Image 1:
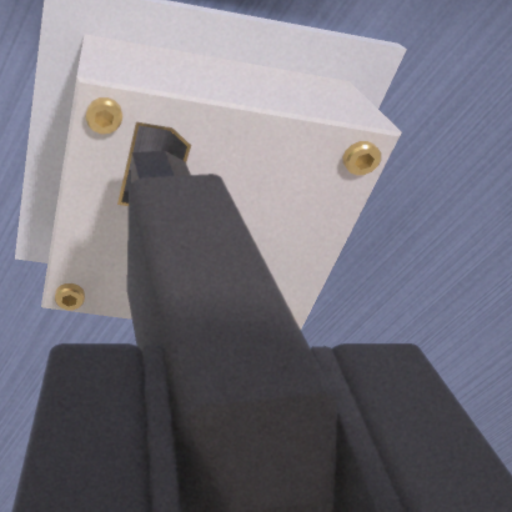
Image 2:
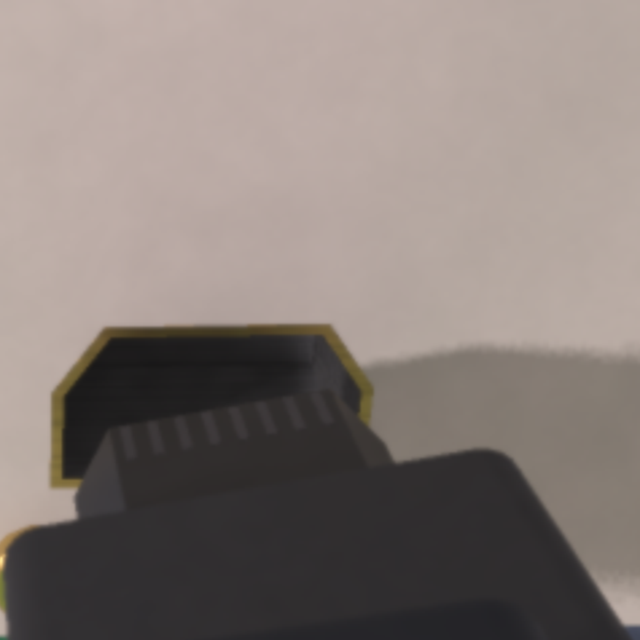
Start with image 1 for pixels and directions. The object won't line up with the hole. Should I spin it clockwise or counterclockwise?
Spin it 10° clockwise.
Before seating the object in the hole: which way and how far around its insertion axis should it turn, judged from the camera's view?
clockwise 10°
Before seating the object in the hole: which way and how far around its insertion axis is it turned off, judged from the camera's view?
counterclockwise 10°
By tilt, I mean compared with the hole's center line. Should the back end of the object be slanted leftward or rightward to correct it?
It should be slanted leftward.
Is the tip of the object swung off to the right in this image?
No.
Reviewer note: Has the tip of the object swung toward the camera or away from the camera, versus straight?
The tip has swung 2° toward the camera.
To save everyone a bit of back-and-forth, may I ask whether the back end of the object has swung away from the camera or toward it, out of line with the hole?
Away
